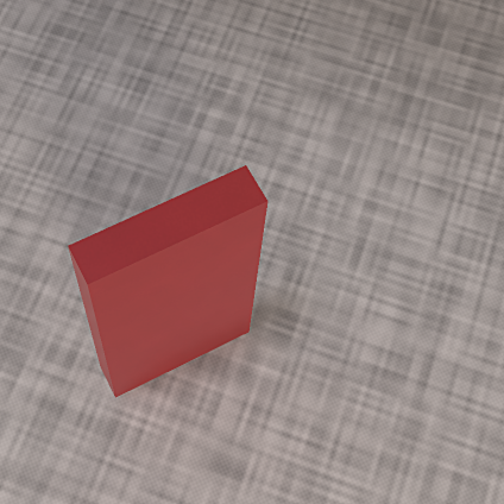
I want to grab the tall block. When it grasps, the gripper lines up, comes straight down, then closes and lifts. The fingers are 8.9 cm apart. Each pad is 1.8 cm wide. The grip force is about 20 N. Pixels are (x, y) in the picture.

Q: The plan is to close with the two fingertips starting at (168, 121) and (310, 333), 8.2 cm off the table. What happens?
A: It's held firmly, and lifts cleanly.
